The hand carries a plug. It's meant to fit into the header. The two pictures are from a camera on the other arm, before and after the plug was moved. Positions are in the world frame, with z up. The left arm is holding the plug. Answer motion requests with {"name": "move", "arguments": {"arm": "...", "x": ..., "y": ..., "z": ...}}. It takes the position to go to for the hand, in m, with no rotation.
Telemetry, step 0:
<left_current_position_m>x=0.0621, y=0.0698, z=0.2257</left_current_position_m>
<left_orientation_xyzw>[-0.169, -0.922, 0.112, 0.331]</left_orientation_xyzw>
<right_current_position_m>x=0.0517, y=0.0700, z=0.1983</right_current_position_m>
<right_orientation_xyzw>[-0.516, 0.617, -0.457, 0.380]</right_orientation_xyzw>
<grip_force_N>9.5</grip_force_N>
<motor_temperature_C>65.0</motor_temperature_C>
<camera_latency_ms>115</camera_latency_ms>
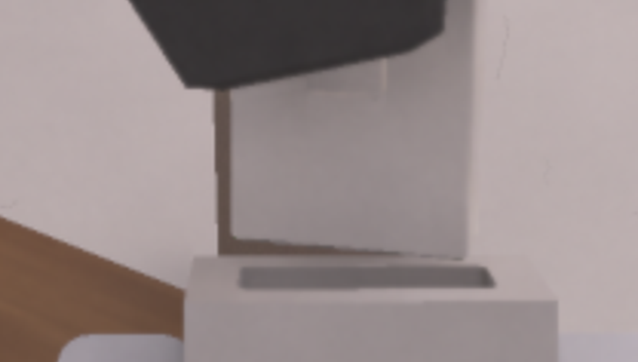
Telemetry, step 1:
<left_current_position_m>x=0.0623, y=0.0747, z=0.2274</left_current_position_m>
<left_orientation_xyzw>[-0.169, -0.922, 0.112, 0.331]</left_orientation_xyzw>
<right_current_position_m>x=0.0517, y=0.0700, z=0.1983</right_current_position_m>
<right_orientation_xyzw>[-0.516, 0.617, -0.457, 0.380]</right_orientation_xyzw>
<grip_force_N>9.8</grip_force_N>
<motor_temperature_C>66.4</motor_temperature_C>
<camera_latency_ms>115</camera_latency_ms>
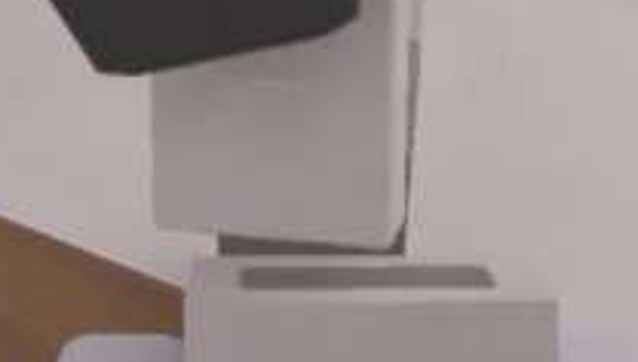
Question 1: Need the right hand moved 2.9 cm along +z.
{"name": "move", "arguments": {"arm": "right", "x": 0.0517, "y": 0.0700, "z": 0.2273}}

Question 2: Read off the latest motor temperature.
66.4 C
